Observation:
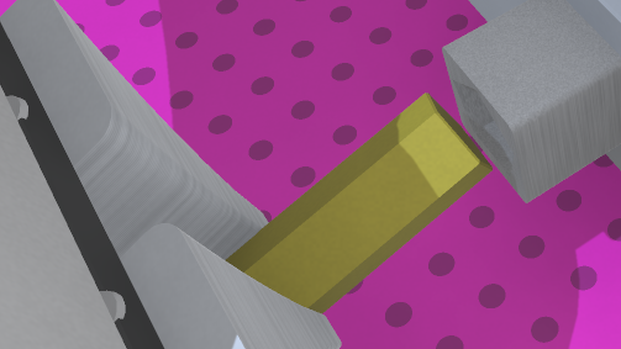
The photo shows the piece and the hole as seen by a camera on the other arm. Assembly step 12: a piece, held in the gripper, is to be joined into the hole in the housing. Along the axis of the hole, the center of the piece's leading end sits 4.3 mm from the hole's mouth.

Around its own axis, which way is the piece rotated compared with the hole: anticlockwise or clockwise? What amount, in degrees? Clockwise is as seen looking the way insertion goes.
3 deg clockwise
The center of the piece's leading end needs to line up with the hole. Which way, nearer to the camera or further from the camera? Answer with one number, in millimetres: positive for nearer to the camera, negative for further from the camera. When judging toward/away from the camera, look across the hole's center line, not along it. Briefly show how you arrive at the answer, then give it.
Leading end at (460, 132), hole at (485, 126)
Gap along the axis ≈ 4.3 mm
Pushed straight in, it lands at (483, 118)
Its miss has a component of 2.5 px nearer to the camera
Scale that way ≈ 1.31 px/mm
Offset = 2.5 / 1.31 = 1.9 mm
Final answer: -1.9
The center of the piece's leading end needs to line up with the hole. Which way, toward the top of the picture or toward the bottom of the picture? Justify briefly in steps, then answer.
Leading end at (460, 132), hole at (485, 126)
Gap along the axis ≈ 4.3 mm
Pushed straight in, it lands at (483, 118)
Its miss has a component of 8.0 px toward the top of the picture
Scale that way ≈ 6.09 px/mm
Offset = 8.0 / 6.09 = 1.3 mm
Final answer: Down
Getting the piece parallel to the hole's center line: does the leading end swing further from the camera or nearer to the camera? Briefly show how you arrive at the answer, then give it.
If it were straight, the piece would be seen about 79° from end-on
It's seen about 95° from end-on
Its tail end leans 95 - 79 = 16° further from the camera, so its leading end points nearer to the camera
Final answer: Further
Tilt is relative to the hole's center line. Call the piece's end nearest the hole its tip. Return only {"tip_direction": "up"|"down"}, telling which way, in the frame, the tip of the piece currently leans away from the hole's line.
{"tip_direction": "up"}
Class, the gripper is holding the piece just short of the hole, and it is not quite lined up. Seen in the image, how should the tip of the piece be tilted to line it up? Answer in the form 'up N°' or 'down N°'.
down 10°
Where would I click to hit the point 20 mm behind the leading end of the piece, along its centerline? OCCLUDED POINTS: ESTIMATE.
(363, 212)
